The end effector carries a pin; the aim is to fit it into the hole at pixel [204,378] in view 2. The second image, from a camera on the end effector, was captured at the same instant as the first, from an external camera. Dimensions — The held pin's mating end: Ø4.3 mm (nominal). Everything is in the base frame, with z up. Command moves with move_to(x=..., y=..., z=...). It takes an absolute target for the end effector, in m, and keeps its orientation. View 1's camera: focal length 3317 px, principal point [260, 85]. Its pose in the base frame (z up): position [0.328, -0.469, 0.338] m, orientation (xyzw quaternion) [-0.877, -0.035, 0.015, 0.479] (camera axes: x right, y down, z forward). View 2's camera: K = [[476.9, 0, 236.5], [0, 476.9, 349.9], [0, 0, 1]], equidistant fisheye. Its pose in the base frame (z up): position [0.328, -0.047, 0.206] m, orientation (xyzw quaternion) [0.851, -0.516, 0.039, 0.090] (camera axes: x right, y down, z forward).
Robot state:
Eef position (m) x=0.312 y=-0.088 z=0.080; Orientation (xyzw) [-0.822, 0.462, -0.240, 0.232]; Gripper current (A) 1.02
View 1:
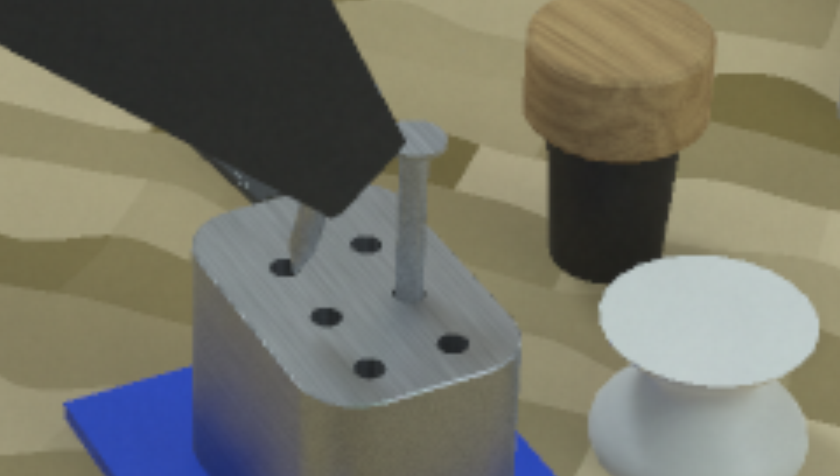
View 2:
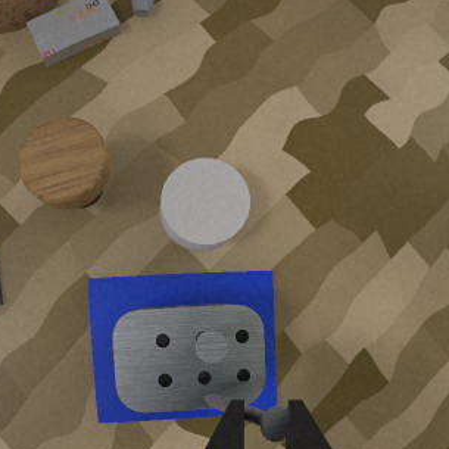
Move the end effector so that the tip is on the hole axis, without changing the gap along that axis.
move_to(x=0.317, y=-0.087, z=0.080)
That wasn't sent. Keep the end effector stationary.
move_to(x=0.312, y=-0.088, z=0.080)
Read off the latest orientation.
[-0.822, 0.462, -0.240, 0.232]
